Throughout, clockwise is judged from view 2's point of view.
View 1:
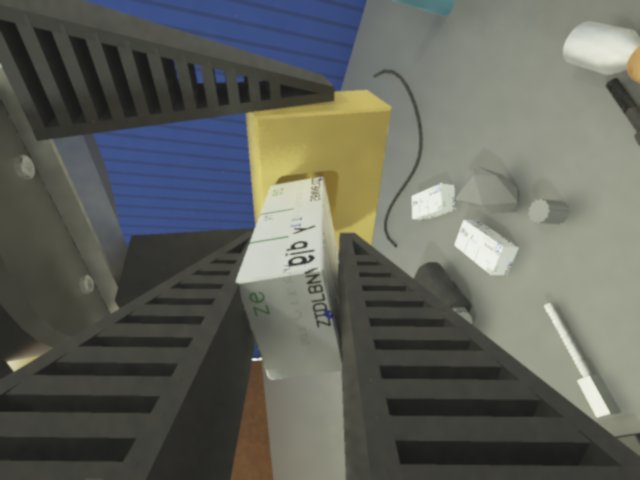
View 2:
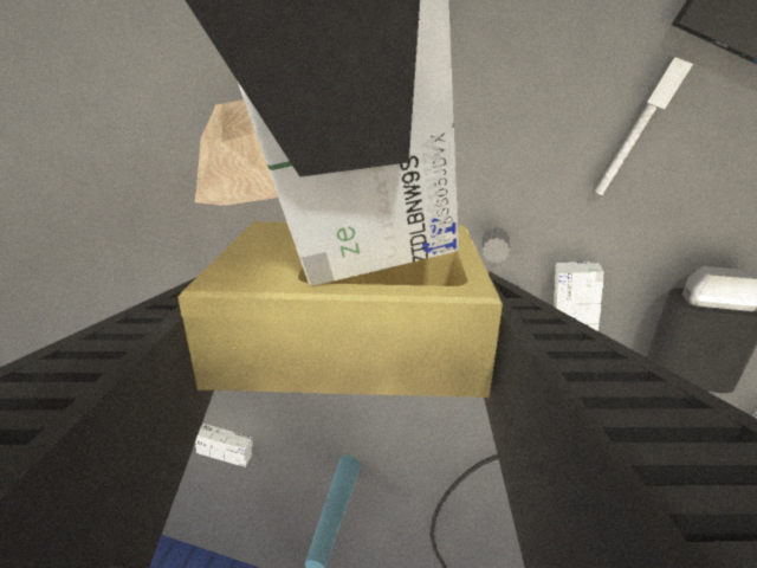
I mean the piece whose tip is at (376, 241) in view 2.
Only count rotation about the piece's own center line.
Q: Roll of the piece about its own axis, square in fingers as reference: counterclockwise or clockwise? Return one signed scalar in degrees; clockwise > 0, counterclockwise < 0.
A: -11

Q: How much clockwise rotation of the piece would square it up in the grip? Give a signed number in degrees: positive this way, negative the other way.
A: +11

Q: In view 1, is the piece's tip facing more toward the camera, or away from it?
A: Away
